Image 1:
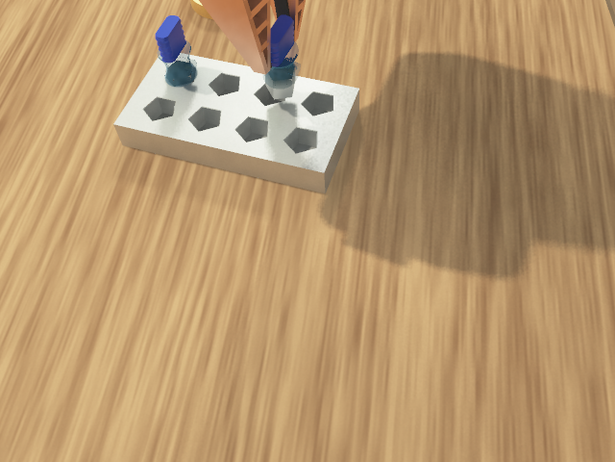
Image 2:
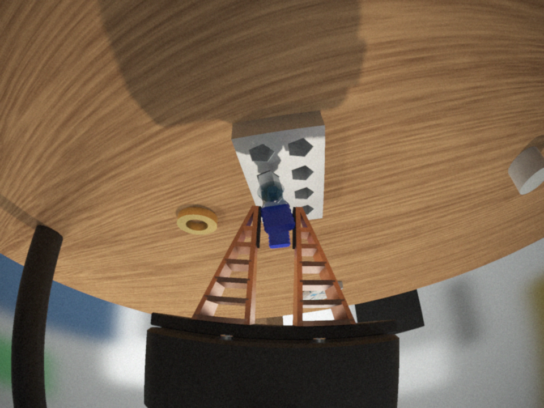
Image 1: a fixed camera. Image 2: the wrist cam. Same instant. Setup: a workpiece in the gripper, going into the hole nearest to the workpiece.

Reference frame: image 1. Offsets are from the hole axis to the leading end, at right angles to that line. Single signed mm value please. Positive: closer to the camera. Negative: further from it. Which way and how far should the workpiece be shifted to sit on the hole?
-3

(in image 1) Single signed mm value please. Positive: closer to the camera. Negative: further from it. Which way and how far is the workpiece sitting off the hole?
3

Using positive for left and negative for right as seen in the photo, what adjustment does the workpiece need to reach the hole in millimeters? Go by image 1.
+4 mm

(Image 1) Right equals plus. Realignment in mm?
-4 mm

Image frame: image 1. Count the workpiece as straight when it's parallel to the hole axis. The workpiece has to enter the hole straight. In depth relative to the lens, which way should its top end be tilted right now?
Away from the lens

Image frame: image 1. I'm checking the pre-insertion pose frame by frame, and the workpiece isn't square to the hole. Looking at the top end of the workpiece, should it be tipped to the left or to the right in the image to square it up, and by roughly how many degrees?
To the left, about 3.0°

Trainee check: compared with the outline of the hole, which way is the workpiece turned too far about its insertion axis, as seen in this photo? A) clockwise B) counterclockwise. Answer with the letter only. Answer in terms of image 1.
A

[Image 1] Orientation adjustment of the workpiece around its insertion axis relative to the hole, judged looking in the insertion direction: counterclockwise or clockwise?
counterclockwise

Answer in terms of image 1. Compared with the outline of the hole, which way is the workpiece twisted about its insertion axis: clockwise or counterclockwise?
It's twisted clockwise.
